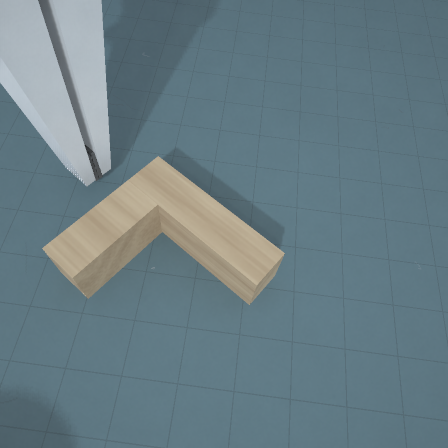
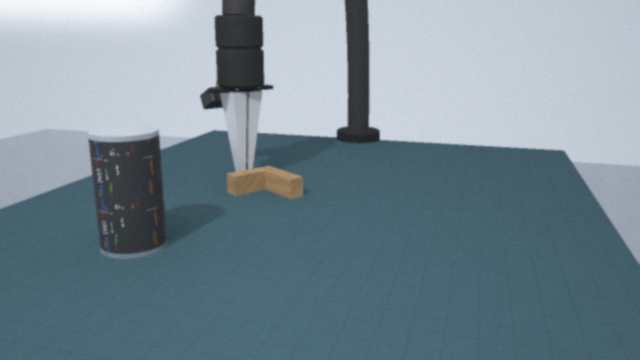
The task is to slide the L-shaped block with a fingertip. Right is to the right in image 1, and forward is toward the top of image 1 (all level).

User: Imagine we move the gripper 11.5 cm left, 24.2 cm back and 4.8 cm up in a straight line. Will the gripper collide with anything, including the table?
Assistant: No.
